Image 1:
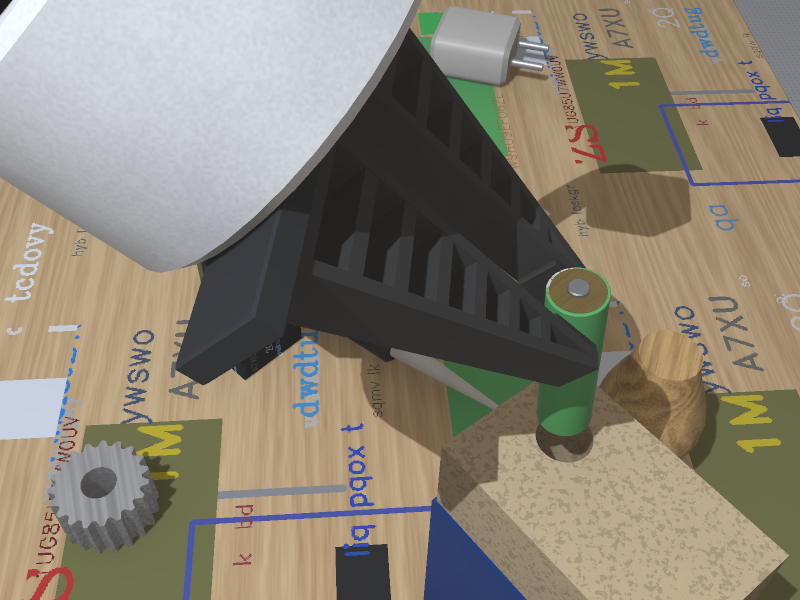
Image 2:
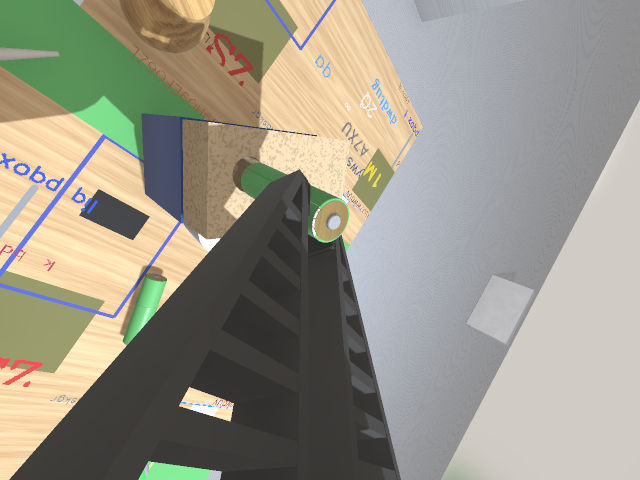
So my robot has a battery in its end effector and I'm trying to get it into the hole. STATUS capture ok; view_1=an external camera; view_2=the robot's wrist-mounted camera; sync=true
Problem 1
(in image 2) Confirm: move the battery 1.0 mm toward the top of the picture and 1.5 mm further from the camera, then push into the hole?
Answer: No. Swing the battery's tail end 5 degrees toward the top of the picture, pivoting on its tip. Then make that move, and push it straight in.
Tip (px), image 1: [563, 413]
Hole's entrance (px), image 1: [564, 437]
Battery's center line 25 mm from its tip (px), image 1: [570, 357]
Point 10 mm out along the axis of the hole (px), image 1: [570, 416]
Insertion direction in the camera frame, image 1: [-0.02, 0.65, 0.76]
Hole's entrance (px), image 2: [249, 174]
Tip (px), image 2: [256, 179]
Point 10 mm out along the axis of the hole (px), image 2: [260, 178]
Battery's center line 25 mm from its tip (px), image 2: [288, 197]
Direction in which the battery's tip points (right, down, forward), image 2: [-0.59, -0.38, 0.71]
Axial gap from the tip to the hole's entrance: 9.9 mm
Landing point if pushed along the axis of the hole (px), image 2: [245, 176]
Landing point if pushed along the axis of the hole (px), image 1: [558, 434]
